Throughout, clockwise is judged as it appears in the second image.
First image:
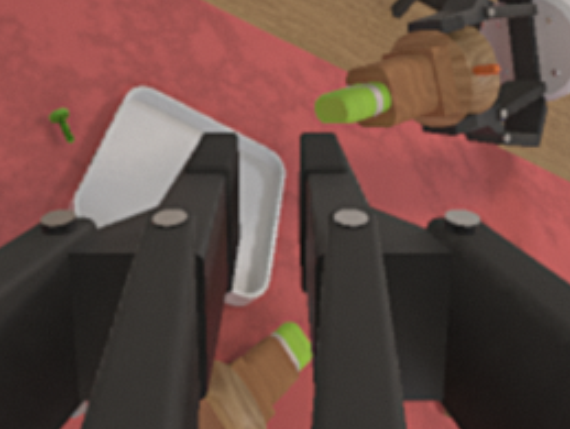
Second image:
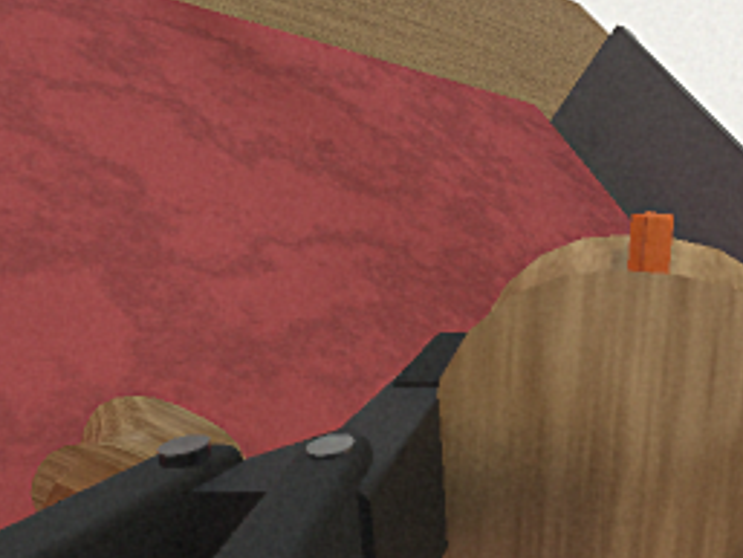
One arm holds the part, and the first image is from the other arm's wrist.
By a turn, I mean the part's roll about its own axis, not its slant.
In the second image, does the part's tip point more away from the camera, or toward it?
away
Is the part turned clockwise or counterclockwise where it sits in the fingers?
clockwise
